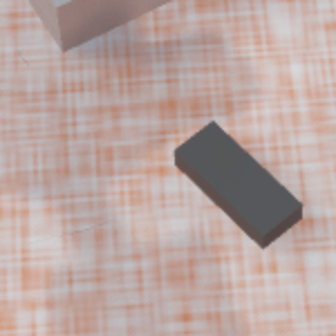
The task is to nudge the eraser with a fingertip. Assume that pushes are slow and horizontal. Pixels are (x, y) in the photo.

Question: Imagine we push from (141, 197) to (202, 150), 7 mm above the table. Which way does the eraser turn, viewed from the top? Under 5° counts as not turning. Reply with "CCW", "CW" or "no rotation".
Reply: CW
